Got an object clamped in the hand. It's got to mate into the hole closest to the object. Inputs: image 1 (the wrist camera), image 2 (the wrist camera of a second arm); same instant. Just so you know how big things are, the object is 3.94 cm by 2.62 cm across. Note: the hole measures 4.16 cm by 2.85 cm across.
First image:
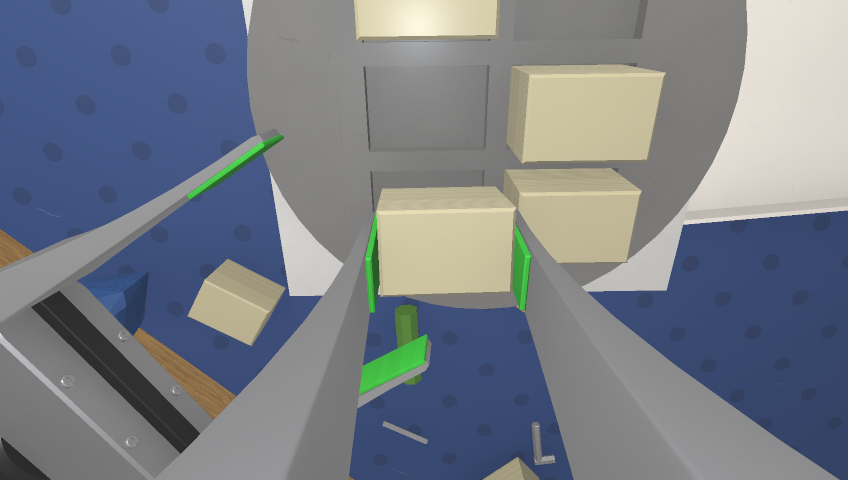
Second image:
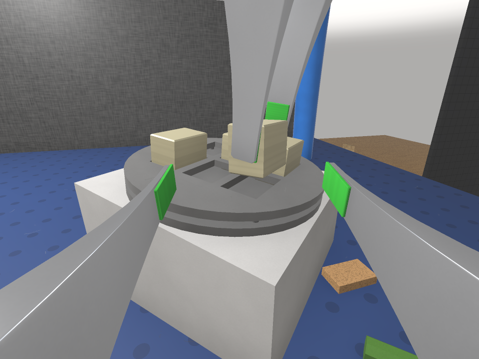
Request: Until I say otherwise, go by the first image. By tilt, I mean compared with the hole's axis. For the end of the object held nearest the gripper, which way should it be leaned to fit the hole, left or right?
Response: left
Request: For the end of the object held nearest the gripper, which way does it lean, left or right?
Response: right
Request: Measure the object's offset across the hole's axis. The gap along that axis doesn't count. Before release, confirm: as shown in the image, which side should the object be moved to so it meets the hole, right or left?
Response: Left
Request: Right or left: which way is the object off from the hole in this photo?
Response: It's off to the right.
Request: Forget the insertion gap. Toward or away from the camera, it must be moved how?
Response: Toward the camera
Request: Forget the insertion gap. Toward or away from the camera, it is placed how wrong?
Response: Too far away from the camera
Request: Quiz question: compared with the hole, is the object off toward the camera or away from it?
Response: Away from it
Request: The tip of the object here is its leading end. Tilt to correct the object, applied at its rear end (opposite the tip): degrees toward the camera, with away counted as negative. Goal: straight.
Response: -7°
